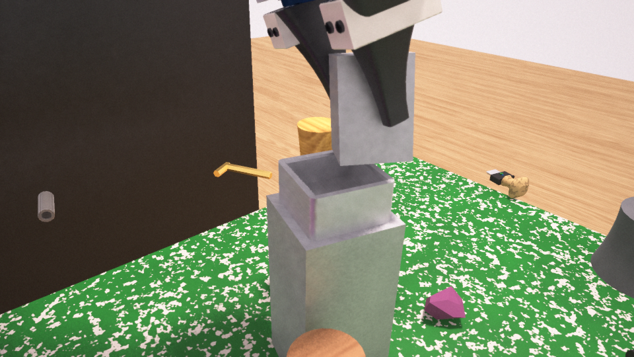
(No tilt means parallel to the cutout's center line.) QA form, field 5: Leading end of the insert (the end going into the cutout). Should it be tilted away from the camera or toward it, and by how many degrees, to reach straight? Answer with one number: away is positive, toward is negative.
9.8°

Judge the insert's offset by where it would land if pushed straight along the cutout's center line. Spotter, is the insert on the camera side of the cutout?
No

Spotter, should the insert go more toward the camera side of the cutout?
Yes

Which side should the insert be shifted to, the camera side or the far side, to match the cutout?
The camera side, 10.1 mm.

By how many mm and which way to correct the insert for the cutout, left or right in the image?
16.4 mm left

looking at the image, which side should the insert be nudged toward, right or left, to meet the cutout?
left

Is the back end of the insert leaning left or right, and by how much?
Left, 4.5°

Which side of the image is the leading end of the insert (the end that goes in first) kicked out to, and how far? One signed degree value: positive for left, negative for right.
-4.5°

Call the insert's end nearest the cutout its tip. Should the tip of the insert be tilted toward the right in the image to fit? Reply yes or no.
no
